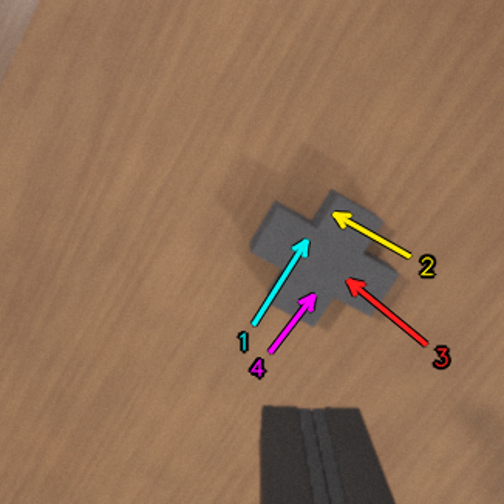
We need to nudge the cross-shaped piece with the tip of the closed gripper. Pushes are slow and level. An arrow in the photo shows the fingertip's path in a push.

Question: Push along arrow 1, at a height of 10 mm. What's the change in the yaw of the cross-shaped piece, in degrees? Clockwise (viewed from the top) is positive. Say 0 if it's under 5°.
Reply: 23
